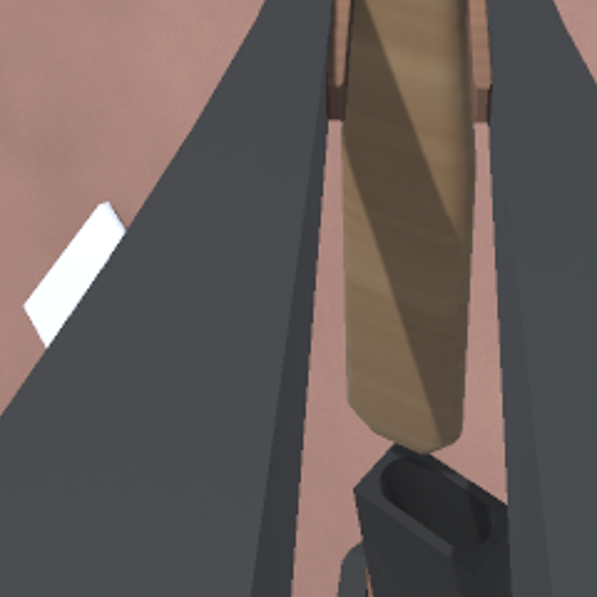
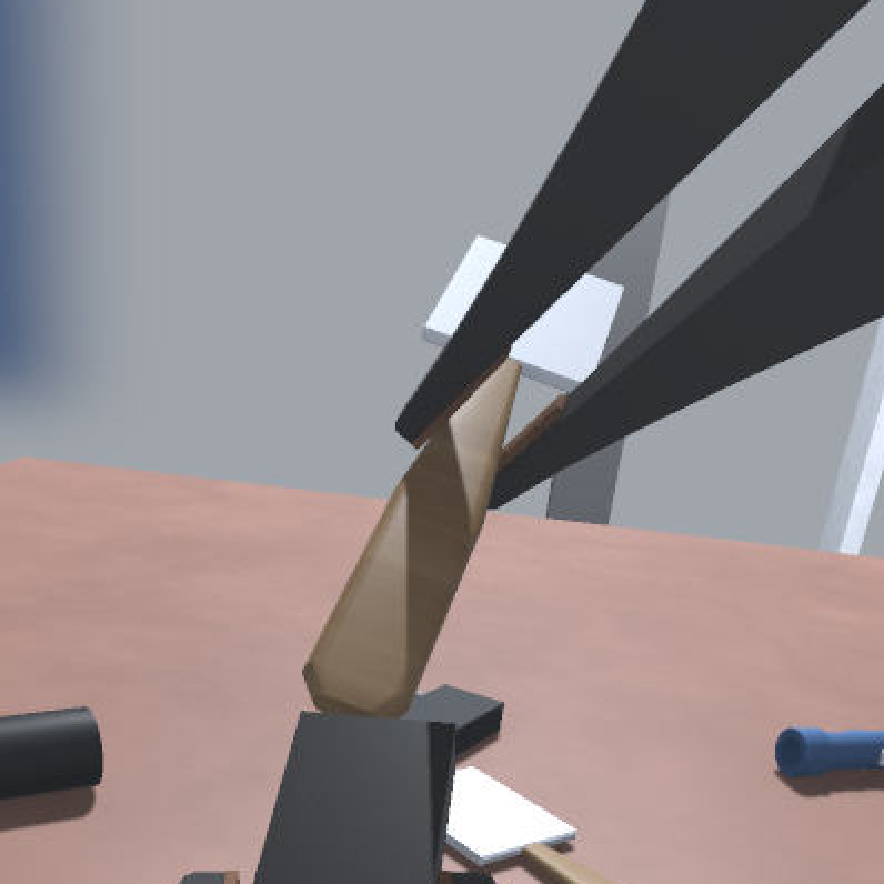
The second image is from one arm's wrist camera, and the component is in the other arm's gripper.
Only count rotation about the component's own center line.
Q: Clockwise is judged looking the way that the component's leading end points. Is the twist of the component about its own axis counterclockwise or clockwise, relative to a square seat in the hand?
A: Clockwise

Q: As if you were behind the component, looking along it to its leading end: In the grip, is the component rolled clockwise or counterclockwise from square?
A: Clockwise

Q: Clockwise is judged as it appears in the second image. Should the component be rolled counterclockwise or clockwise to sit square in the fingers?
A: Clockwise
